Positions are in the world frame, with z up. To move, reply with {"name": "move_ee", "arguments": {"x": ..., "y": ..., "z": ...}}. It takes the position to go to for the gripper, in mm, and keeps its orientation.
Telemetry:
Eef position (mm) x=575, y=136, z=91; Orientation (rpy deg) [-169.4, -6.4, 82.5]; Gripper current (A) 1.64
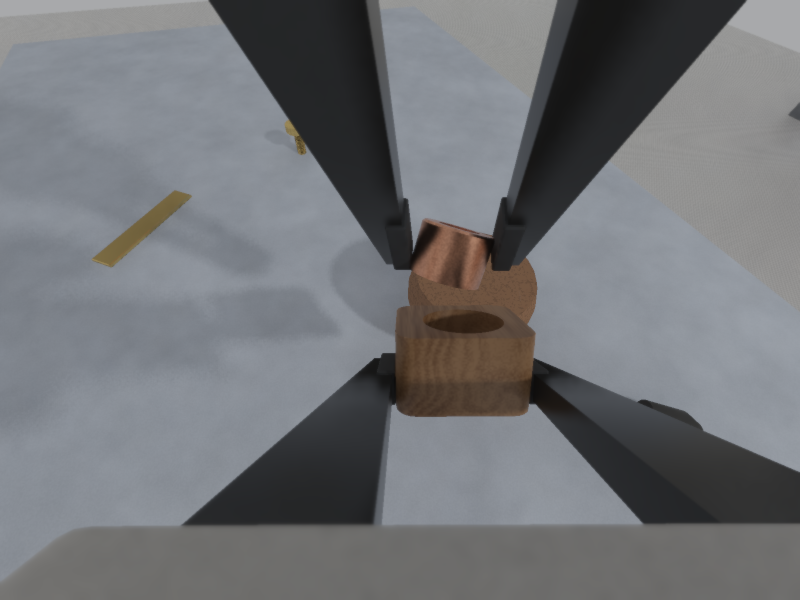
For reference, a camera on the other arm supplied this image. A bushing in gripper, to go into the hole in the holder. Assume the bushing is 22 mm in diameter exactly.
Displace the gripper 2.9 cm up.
{"name": "move_ee", "arguments": {"x": 575, "y": 136, "z": 120}}
